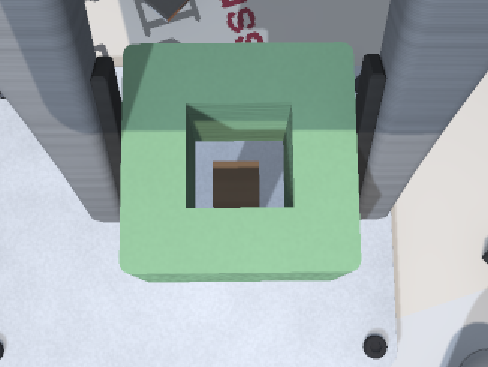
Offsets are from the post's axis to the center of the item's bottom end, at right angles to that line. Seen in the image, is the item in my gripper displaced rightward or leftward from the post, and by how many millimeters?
Rightward, 1 mm
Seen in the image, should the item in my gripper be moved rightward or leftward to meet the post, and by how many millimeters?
Leftward, 1 mm
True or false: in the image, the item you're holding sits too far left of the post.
False
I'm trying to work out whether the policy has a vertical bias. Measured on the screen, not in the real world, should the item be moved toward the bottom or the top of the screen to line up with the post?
Top
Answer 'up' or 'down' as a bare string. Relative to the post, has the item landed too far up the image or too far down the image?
down
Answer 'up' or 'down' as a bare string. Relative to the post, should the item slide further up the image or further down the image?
up
